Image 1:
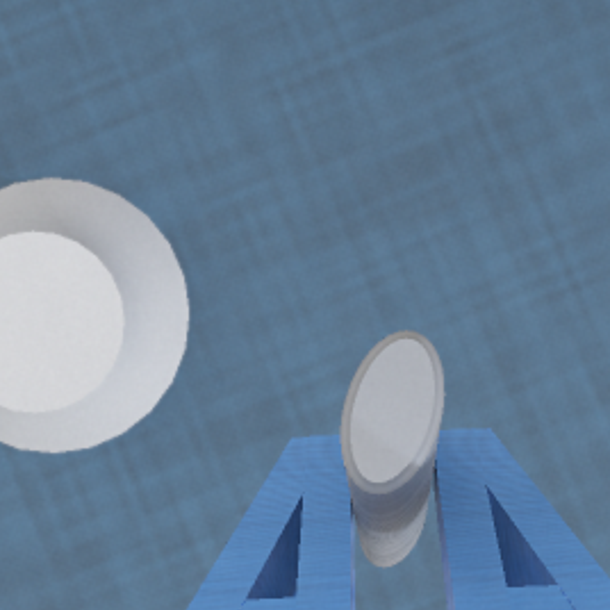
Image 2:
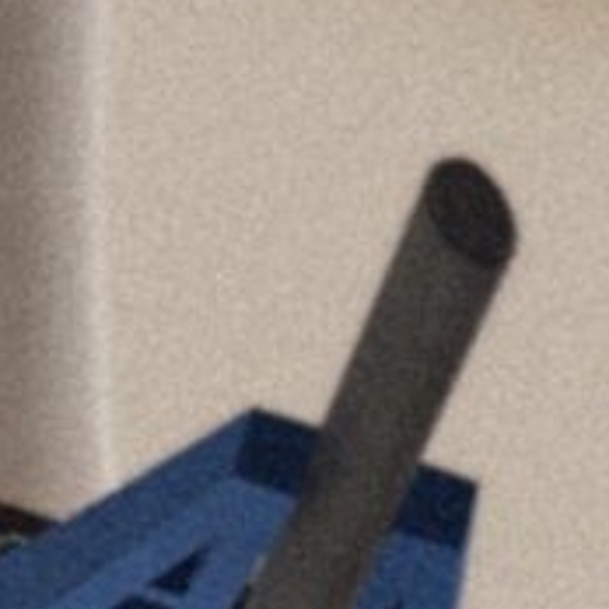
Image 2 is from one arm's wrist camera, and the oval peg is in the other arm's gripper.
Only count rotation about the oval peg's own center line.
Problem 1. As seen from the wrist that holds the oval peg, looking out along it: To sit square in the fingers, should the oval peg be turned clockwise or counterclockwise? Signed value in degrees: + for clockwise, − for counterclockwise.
-18

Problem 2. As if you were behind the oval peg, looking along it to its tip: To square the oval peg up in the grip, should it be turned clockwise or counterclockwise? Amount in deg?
18° counterclockwise

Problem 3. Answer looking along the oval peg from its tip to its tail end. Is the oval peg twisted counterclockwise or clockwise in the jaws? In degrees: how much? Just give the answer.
18° counterclockwise

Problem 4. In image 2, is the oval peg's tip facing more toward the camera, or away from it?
toward

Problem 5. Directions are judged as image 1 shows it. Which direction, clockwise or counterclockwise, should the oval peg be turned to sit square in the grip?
counterclockwise
